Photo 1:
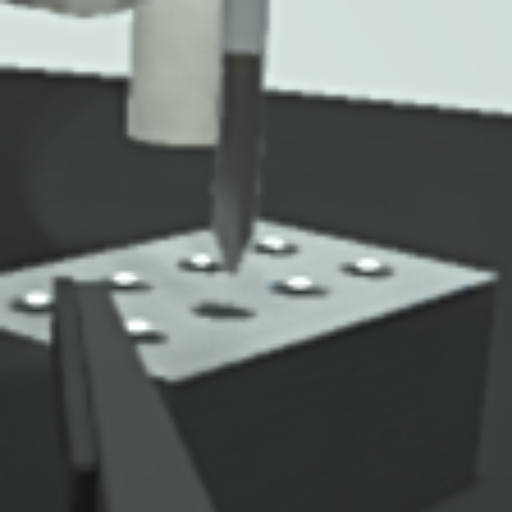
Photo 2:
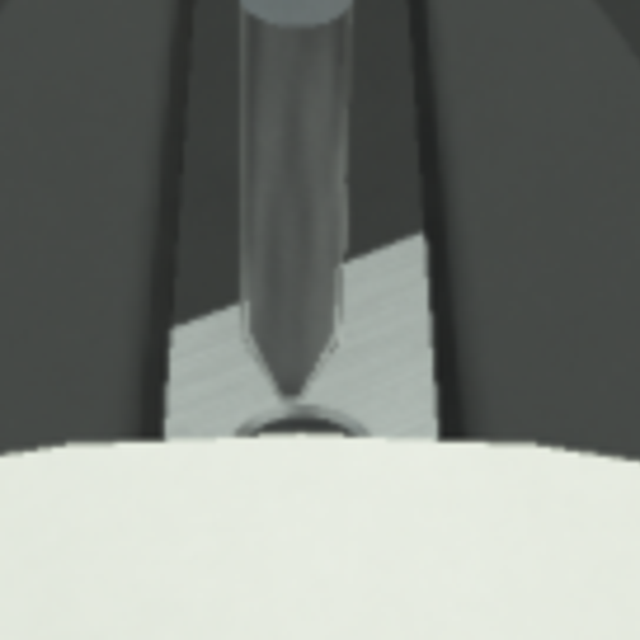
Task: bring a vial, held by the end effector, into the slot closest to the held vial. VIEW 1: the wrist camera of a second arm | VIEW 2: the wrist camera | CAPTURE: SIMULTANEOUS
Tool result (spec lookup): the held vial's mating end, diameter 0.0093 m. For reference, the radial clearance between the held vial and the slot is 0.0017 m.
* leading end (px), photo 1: [231, 274]
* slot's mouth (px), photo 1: [222, 310]
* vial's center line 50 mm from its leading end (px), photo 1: [244, 30]
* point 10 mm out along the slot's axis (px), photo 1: [225, 263]
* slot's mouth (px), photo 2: [302, 455]
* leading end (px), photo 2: [290, 397]
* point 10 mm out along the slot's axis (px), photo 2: [304, 381]
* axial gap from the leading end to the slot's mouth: 7.6 mm
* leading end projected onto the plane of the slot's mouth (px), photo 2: [289, 452]
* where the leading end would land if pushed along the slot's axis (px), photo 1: [229, 310]
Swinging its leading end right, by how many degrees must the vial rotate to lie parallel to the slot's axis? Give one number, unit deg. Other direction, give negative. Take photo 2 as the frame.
0
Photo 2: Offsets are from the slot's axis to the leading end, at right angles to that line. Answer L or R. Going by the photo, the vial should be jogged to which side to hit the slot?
R
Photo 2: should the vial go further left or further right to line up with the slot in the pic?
further right
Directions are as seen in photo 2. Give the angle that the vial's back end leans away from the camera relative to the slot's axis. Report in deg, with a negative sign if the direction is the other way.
0
